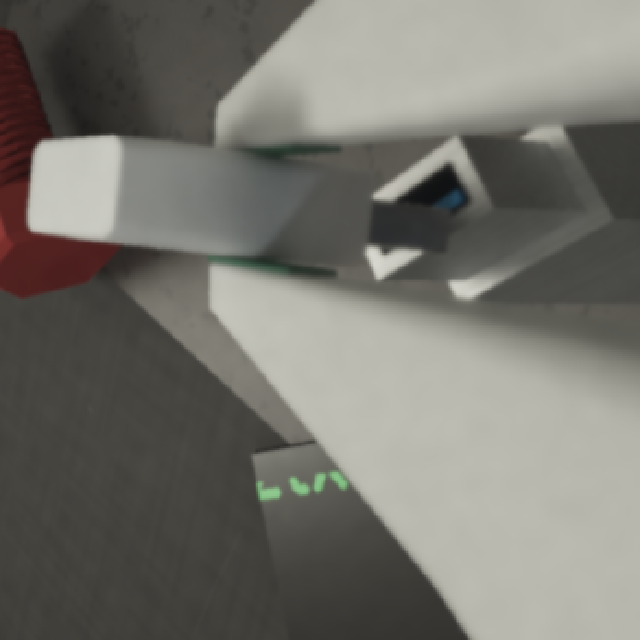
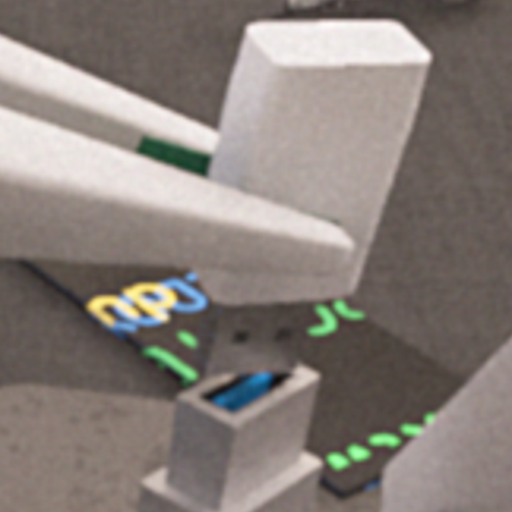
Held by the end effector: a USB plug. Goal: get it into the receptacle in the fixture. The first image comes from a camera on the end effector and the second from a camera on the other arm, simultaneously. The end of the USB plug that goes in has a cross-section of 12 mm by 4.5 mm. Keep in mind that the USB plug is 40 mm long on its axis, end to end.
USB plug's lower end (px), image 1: [403, 228]

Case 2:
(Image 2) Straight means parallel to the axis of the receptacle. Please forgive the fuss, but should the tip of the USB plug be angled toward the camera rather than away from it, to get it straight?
Yes

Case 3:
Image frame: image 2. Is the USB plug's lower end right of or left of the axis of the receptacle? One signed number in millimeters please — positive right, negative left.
-1.1
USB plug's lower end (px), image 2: [243, 364]
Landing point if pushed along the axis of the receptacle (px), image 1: [416, 229]
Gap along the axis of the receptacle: 1.8 mm

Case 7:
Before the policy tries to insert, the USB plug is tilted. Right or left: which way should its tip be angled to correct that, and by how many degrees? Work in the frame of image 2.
Right, 5 degrees

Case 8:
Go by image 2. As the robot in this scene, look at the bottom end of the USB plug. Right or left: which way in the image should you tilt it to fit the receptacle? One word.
right
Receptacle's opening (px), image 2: [249, 386]

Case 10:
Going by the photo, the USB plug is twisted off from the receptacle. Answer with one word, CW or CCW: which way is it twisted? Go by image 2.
CW

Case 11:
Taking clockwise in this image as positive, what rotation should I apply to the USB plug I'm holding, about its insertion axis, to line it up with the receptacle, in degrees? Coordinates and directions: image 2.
-31°
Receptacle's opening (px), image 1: [415, 210]
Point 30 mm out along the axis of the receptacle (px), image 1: [182, 201]
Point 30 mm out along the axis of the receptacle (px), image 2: [294, 148]
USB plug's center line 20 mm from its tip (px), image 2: [286, 217]

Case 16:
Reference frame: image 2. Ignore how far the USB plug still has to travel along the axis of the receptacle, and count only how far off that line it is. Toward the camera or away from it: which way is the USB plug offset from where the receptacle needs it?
Away

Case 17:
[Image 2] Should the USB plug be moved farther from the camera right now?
No
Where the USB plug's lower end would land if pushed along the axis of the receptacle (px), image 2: [241, 377]
